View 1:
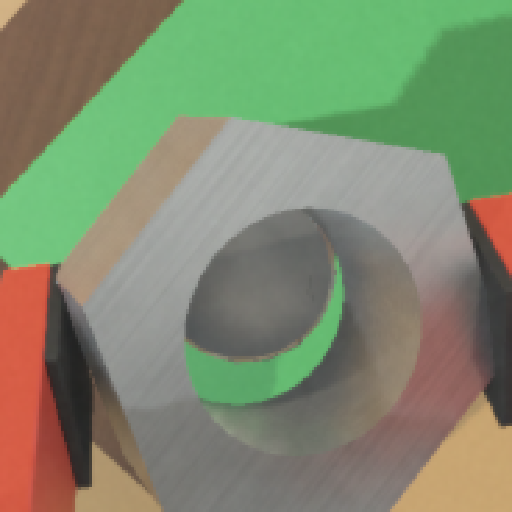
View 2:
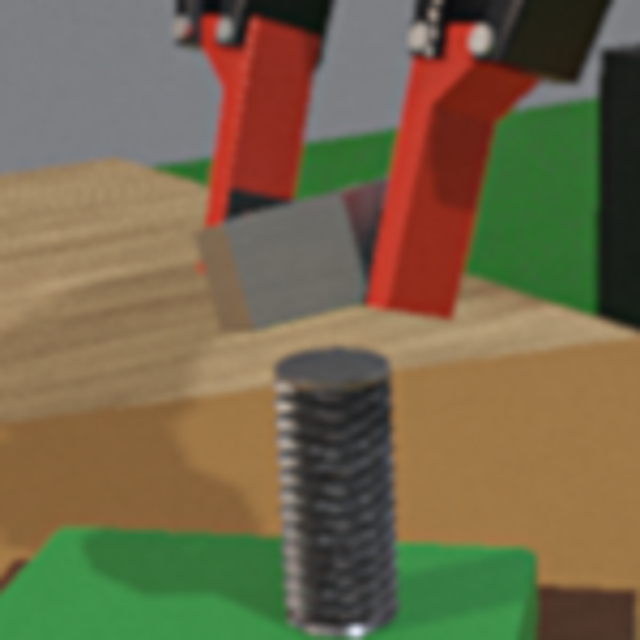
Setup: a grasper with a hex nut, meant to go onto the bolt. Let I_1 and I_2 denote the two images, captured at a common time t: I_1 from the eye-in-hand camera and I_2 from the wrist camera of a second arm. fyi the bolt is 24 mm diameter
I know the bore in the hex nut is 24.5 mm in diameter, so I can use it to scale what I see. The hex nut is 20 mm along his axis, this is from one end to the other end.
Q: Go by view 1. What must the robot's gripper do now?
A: Tilt the hex nut's back end 17° left and 5° toward the bottom of the picture, pivoting on its leading end. Then slide it straight on.
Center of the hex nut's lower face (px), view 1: (243, 300)
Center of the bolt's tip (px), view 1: (243, 274)
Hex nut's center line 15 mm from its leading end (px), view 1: (287, 323)
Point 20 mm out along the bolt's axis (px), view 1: (243, 318)
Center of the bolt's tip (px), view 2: (331, 363)
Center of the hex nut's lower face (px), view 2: (330, 305)
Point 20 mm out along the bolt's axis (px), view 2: (327, 263)
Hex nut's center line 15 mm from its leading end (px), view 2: (309, 229)
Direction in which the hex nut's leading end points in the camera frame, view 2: [0.26, 0.95, 0.16]
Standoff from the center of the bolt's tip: 11.7 mm
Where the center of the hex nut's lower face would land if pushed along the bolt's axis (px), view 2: (332, 363)
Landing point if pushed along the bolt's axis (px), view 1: (243, 276)
